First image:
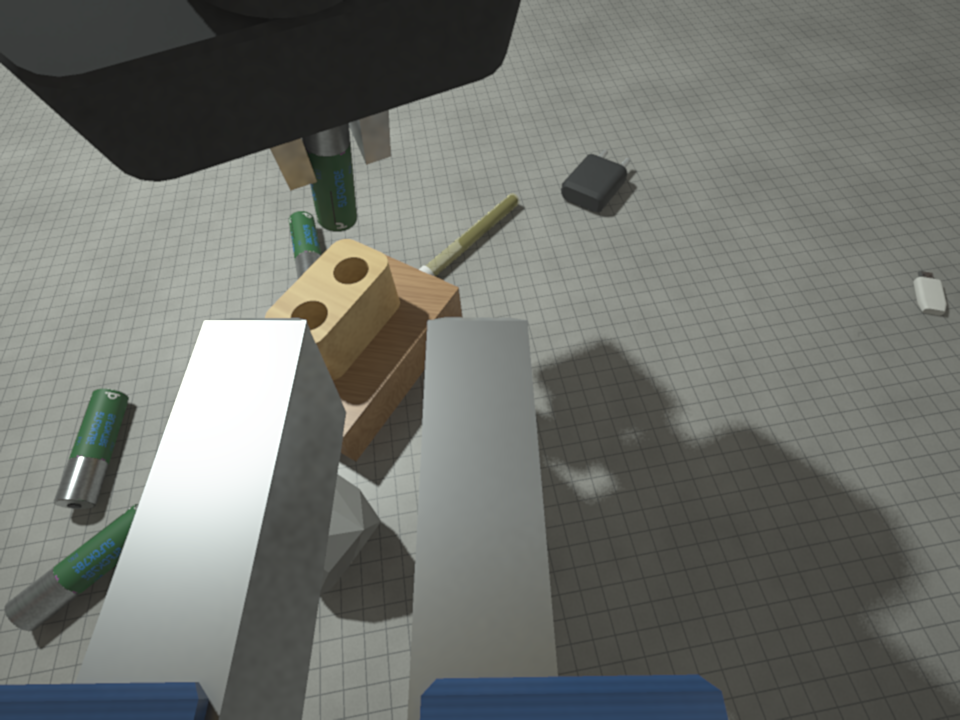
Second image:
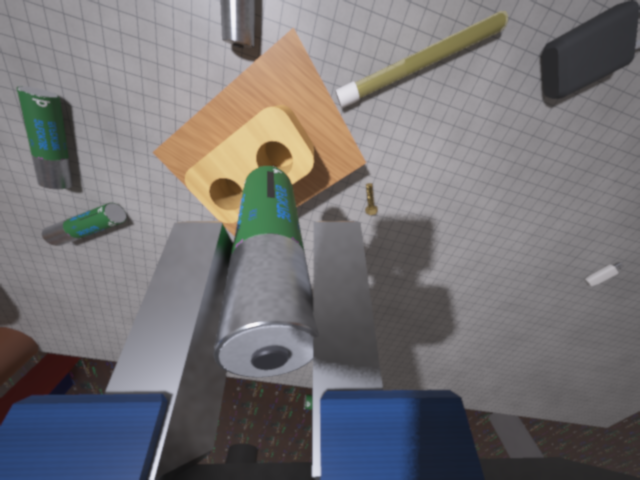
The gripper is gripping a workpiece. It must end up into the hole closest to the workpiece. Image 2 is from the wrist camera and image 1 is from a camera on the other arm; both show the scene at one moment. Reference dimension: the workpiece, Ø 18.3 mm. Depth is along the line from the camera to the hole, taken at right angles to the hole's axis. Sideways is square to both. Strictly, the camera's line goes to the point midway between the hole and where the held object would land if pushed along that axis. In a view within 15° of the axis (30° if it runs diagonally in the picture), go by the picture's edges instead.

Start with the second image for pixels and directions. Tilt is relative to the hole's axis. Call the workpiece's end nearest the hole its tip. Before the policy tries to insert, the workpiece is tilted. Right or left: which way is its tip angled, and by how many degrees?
Left, 11 degrees
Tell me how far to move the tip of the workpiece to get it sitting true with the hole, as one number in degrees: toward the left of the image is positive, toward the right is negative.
-11°
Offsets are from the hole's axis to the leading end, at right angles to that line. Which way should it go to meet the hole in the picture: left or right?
Left
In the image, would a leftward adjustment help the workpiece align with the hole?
Yes
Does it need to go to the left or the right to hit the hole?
left
